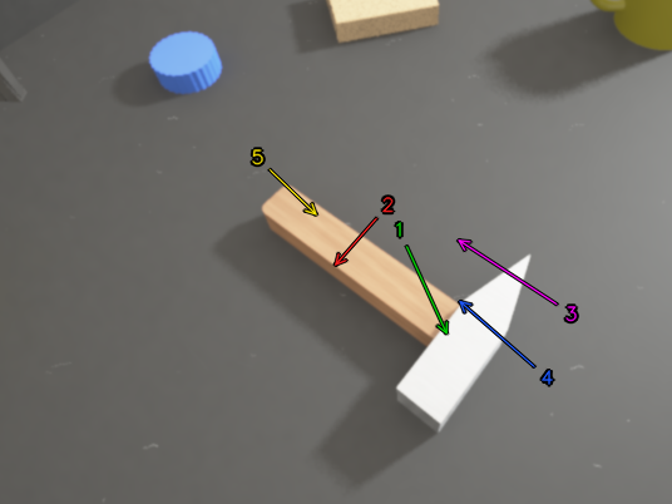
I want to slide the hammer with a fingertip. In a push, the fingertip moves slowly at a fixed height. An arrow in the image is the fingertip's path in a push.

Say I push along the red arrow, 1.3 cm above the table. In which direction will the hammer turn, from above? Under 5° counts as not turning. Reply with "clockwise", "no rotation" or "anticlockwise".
anticlockwise
